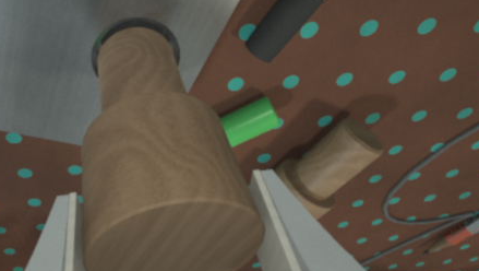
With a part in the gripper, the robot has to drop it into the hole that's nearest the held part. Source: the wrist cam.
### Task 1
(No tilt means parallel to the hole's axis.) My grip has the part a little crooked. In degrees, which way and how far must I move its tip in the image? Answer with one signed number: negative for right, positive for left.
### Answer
-2°
